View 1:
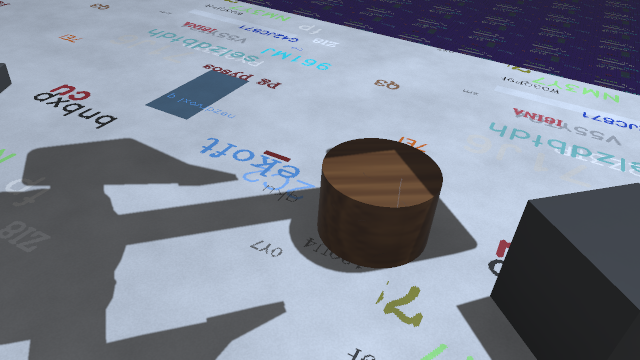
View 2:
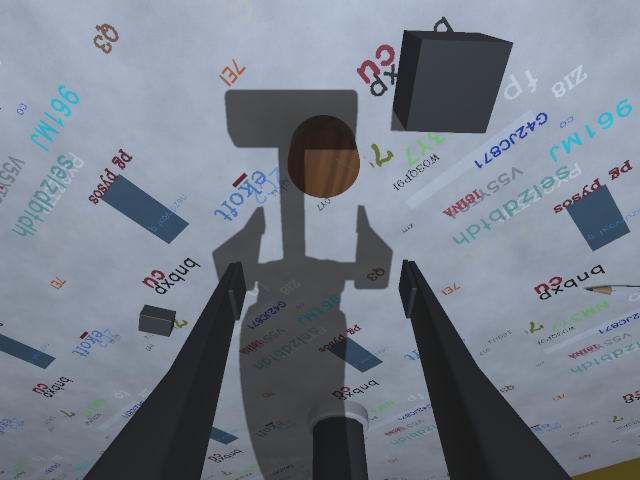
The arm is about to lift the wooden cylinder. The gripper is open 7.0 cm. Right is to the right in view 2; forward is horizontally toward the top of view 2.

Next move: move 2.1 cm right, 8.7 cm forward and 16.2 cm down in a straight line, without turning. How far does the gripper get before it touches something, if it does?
About 12.6 cm
